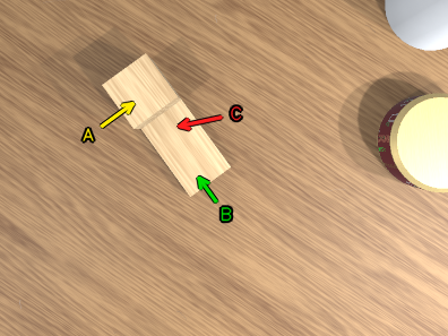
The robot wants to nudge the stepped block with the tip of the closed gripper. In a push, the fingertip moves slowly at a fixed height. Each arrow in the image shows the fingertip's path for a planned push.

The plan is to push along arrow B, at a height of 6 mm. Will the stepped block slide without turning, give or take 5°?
Yes.

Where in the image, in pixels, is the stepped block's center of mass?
[156, 108]

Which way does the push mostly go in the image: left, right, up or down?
up
